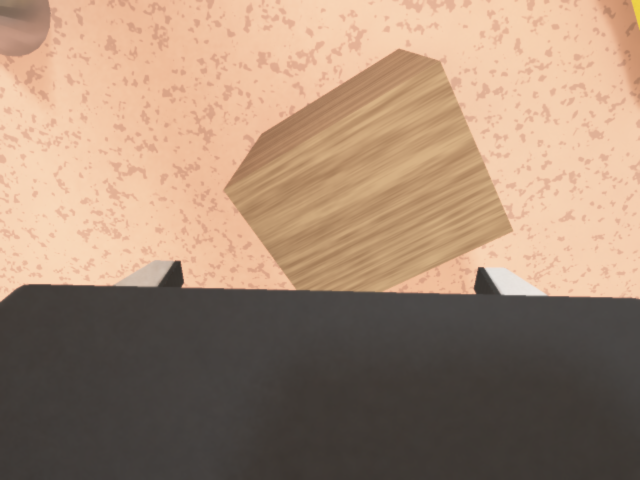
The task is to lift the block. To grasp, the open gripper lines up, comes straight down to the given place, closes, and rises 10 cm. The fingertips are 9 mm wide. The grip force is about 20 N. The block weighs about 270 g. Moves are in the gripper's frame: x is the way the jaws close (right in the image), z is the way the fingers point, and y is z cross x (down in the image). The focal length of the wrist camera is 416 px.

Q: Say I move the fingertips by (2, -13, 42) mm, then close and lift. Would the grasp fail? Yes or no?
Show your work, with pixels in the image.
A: Open fingertips: (217, 189) and (454, 194)
Their height above the table: 65 mm
Way in: a finger hits the block at (469, 225).
Answer: Yes

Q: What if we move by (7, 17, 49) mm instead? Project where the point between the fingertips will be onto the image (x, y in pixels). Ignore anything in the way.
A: (345, 248)

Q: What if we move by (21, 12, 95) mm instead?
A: (369, 200)
